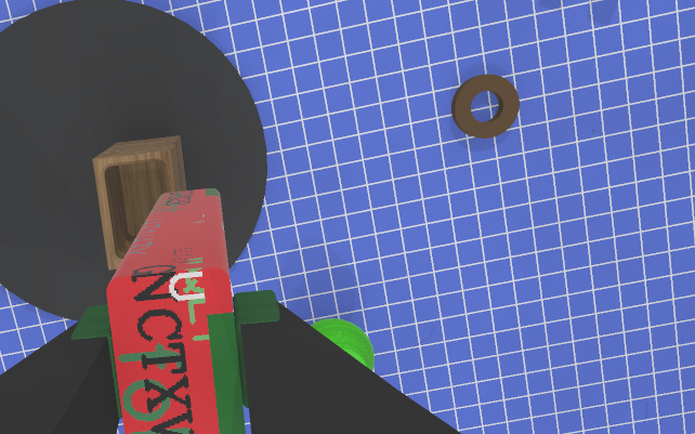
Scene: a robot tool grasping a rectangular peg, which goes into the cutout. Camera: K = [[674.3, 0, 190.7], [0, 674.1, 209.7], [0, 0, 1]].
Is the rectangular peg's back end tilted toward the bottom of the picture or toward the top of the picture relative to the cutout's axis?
Up

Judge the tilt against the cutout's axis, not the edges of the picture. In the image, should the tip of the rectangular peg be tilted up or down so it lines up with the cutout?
up

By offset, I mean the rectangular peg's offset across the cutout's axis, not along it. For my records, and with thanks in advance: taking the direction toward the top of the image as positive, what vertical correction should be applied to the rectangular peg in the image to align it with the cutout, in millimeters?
+8 mm

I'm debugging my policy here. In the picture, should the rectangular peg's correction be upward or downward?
Upward

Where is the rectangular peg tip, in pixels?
(193, 238)

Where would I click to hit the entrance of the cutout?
(139, 211)

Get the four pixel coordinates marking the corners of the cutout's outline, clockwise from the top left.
(102, 167), (163, 160), (175, 254), (116, 261)

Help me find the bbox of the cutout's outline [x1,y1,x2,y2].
[102, 160, 175, 261]

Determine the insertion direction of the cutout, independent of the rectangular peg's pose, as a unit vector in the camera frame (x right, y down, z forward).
[0.04, -0.20, 0.98]

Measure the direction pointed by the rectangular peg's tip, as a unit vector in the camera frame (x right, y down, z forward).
[0.03, -0.15, 0.99]

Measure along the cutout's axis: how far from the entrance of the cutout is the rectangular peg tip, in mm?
Hard to tell from nearly end-on: about 0 to 21 mm. A side view would settle it.

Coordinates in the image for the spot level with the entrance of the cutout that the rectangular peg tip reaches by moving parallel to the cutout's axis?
(194, 233)
